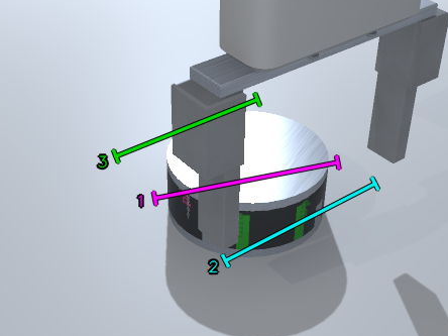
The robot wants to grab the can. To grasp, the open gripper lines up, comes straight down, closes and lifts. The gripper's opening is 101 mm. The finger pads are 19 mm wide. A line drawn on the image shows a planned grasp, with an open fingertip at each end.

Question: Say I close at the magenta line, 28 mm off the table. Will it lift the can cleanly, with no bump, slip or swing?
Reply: Yes.
